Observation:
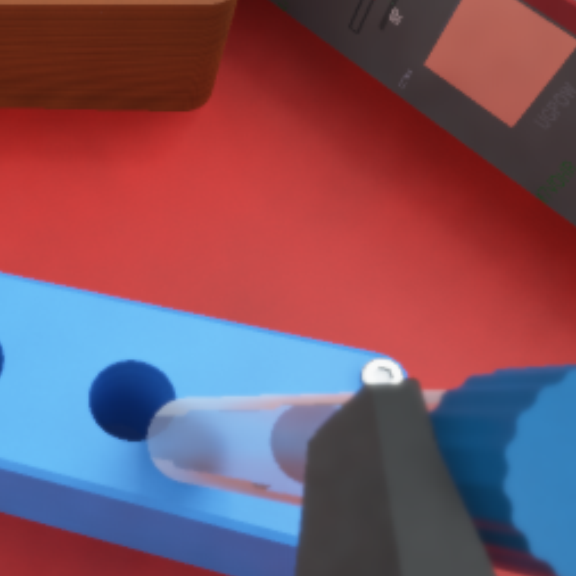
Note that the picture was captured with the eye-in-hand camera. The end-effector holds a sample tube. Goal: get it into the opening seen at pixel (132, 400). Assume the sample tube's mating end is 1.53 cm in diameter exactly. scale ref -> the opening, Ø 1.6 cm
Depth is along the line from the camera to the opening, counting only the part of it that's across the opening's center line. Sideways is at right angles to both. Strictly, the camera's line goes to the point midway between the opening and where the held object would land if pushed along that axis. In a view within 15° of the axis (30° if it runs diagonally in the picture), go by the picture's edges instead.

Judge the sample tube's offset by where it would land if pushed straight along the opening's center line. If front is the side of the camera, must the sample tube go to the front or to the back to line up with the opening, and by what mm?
To the back, 4.2 mm.

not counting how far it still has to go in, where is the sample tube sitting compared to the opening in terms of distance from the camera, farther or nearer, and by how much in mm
nearer, 4.2 mm

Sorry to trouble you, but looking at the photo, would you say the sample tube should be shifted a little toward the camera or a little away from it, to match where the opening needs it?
away

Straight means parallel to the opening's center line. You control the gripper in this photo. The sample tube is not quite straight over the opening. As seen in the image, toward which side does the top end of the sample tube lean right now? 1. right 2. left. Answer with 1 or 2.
1

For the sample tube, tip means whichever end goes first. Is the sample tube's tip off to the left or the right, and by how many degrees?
The left, 17°

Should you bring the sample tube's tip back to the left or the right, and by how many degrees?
The right, 17°

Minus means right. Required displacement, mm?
11.6 mm

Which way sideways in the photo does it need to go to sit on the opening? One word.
left

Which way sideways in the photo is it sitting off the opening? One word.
right

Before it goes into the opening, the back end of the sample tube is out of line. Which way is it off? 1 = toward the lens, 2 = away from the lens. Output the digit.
1

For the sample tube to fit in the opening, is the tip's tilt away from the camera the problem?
Yes
